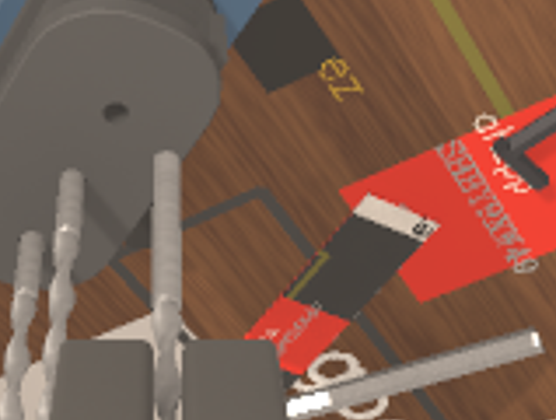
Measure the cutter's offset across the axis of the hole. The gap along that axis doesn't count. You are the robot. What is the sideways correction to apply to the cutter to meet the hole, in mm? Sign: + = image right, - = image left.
-7.6 mm
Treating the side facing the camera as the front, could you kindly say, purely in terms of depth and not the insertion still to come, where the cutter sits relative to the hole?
Behind it
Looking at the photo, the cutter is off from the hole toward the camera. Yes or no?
No
